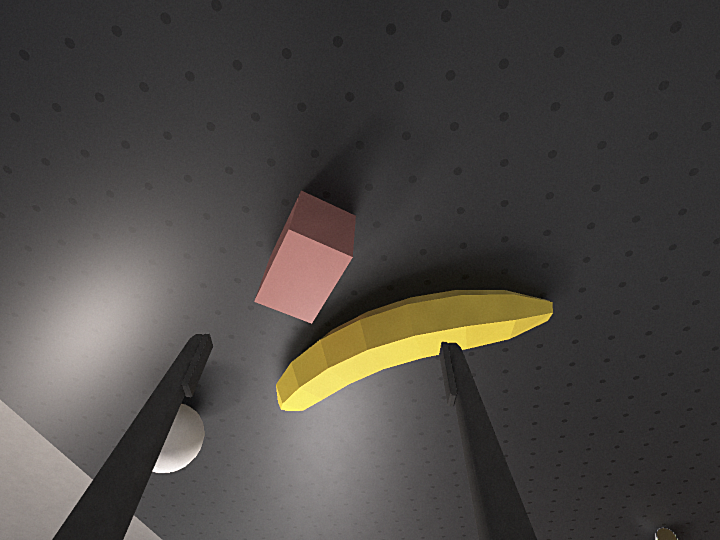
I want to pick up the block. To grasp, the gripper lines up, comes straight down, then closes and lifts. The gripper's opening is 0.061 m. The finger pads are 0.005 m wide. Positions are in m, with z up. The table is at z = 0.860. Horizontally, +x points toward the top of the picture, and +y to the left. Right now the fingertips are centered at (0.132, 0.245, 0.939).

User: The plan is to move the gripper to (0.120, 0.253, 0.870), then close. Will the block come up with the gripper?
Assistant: Yes.

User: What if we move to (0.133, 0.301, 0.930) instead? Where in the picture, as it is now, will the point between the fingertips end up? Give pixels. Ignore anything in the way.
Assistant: (131, 312)
